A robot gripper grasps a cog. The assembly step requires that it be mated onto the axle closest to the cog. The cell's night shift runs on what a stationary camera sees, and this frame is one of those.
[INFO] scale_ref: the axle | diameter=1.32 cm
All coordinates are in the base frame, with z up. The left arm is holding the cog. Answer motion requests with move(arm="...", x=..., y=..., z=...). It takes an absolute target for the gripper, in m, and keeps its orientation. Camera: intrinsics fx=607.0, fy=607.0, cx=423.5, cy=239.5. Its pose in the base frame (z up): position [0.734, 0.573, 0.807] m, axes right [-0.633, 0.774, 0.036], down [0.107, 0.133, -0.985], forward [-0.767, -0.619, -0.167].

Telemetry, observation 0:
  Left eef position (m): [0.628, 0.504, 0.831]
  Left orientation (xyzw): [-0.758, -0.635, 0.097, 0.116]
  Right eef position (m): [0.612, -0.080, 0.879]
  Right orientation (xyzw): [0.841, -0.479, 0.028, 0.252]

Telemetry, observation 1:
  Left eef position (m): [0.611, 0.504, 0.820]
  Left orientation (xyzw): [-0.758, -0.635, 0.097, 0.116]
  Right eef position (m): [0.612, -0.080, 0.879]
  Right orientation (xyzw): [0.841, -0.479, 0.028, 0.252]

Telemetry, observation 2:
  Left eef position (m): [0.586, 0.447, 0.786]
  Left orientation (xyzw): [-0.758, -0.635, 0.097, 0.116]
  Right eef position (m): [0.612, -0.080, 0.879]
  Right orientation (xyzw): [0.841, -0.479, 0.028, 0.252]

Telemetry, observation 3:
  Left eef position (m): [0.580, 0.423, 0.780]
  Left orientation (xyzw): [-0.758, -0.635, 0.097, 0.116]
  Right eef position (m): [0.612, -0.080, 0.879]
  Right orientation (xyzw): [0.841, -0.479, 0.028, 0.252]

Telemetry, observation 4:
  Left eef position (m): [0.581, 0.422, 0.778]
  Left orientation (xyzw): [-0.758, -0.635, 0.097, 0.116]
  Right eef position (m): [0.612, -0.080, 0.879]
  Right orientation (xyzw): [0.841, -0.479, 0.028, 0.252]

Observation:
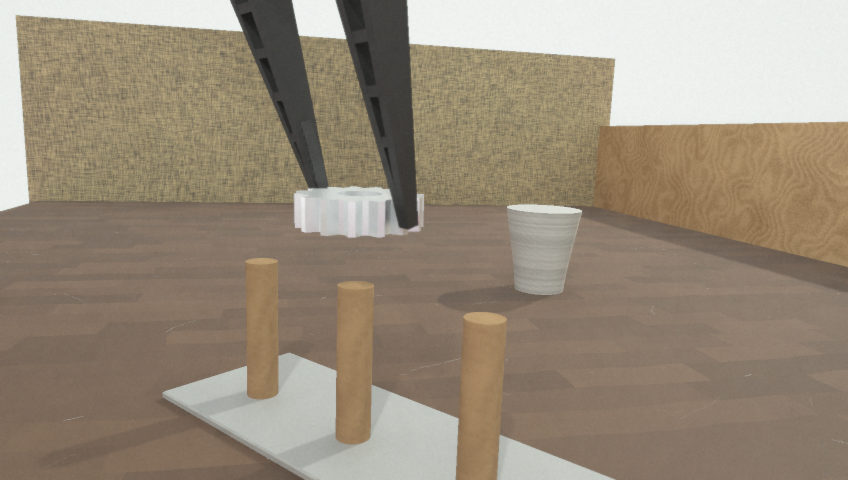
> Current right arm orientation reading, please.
[0.841, -0.479, 0.028, 0.252]
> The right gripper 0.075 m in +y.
move(arm="right", x=0.612, y=-0.005, z=0.879)
